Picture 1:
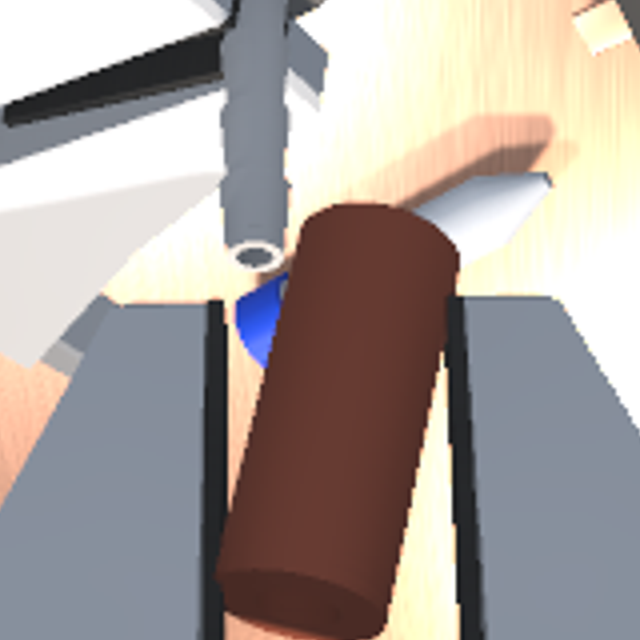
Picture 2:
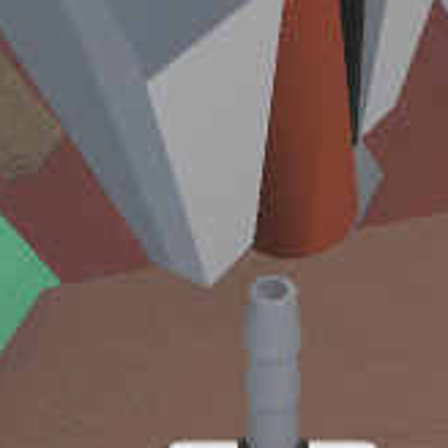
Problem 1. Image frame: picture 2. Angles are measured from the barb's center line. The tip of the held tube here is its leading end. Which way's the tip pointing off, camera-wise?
Away from the camera.
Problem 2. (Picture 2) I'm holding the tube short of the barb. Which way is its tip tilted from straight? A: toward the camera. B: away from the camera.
B
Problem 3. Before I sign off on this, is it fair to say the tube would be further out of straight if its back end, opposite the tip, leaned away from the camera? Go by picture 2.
No
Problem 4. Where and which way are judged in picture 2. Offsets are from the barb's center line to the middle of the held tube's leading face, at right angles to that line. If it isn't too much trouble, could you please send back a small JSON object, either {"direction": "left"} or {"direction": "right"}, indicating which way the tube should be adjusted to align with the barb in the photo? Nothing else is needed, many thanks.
{"direction": "left"}
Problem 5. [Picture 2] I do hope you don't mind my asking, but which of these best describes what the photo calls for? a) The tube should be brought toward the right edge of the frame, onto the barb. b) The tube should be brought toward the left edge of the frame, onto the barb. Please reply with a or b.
b
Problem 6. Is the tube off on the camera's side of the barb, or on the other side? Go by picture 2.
the other side
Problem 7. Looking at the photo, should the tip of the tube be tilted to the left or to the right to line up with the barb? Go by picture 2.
To the left.
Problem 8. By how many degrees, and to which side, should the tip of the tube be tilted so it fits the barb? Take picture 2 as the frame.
6.9° to the left
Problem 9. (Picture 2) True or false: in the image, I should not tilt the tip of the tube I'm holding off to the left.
False
